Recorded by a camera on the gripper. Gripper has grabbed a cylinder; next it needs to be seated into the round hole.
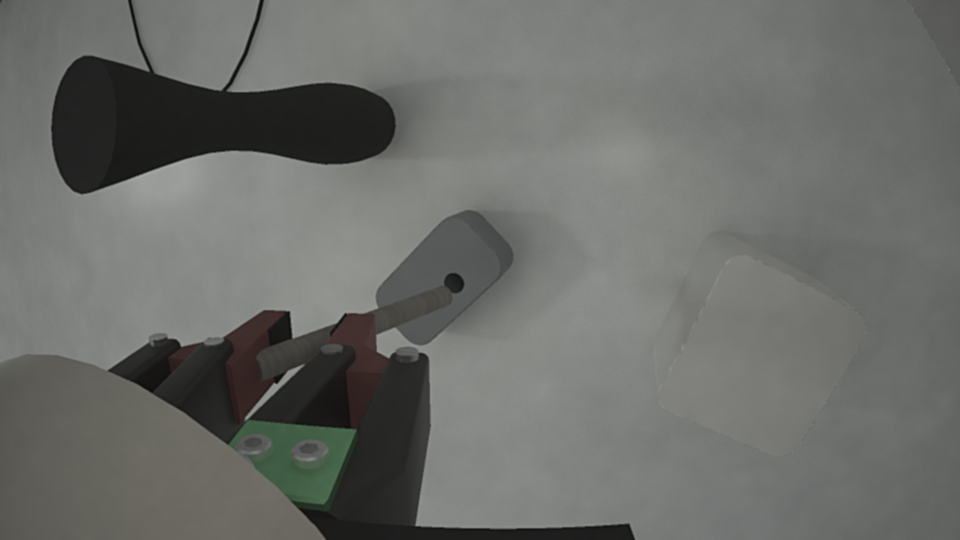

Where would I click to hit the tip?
(444,295)

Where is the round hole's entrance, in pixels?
(454,283)

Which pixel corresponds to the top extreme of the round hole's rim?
(454,272)

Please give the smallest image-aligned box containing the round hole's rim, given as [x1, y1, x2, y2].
[444, 272, 464, 293]

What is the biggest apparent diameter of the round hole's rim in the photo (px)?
21 px

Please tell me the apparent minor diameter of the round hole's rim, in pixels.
19 px

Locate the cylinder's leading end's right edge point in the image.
(453,297)

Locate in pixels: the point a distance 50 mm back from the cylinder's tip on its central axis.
(328,339)

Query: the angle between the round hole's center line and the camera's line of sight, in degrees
24°

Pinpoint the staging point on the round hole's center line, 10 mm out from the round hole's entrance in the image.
(445,290)

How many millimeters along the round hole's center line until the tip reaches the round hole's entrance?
22.1 mm

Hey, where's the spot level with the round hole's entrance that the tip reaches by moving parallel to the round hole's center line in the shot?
(464,279)

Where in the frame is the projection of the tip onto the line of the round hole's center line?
(433,299)

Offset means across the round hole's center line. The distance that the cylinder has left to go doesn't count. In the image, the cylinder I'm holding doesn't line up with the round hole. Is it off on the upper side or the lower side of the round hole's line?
upper

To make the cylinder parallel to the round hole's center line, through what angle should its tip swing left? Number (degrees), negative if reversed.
17

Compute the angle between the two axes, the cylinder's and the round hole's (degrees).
17°
